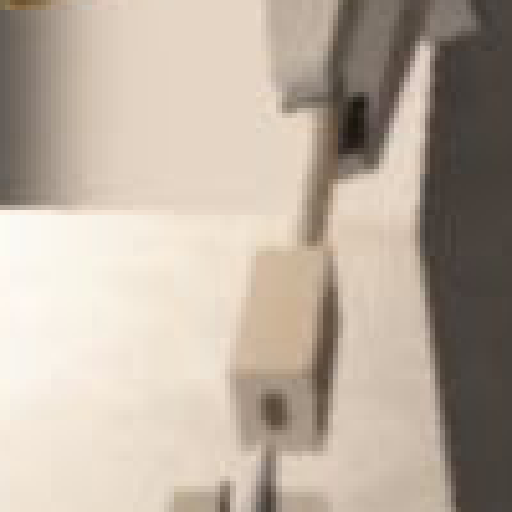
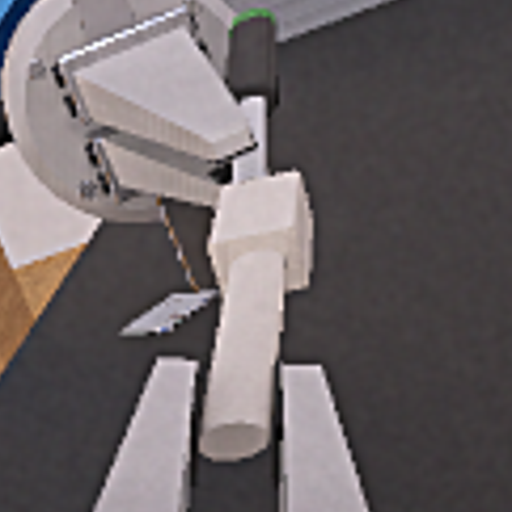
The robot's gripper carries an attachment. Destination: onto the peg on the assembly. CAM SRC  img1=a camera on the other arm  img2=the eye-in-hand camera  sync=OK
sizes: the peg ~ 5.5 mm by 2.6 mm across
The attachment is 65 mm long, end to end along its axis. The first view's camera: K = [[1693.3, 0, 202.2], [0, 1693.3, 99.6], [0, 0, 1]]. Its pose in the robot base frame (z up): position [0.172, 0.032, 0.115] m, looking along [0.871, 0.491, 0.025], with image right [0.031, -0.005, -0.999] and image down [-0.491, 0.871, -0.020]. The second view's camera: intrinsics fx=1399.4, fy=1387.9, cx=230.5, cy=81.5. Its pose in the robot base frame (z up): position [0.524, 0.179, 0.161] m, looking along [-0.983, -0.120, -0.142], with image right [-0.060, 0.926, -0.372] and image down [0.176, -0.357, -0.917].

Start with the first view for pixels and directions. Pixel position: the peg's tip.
(264, 463)

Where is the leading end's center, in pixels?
(275, 412)

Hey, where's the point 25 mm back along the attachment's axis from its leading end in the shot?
(300, 267)

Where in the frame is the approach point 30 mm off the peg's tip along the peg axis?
(288, 290)

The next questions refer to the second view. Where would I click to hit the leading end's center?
(267, 205)

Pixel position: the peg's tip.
(247, 185)

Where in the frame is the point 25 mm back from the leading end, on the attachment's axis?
(256, 277)

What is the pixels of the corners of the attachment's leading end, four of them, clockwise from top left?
(220, 185), (299, 169), (314, 224), (236, 240)

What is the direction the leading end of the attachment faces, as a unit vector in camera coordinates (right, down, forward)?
[0.08, -0.32, 0.95]

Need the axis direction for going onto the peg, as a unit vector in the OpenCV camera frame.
[0.02, -0.26, 0.96]

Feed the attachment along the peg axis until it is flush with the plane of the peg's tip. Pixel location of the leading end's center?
(267, 179)

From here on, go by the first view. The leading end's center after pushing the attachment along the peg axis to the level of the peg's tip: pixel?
(264, 489)

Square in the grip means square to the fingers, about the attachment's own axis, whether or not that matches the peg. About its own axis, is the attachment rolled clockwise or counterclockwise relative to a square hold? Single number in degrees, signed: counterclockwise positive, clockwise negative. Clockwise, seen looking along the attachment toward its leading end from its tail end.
17

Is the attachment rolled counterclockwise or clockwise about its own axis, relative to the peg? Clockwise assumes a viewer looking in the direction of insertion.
Clockwise

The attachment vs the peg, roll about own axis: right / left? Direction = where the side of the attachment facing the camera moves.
Left

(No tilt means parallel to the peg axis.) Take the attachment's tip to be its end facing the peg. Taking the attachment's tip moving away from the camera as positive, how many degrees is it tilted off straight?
4°

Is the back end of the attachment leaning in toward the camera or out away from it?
toward

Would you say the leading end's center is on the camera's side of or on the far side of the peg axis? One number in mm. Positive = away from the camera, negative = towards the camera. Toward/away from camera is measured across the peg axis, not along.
3.4

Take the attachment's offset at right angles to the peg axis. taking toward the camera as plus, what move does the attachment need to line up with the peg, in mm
+3.4 mm
